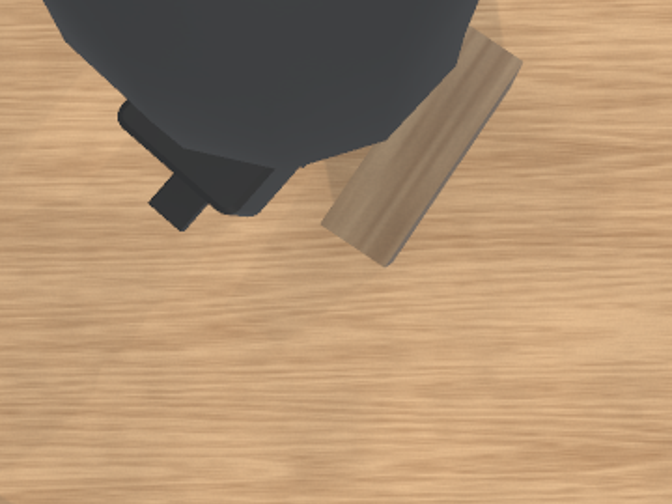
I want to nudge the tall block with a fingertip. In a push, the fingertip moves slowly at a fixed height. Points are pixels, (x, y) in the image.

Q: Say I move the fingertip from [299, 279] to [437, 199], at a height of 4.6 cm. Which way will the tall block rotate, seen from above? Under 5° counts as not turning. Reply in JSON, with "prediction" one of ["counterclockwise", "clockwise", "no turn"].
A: {"prediction": "counterclockwise"}
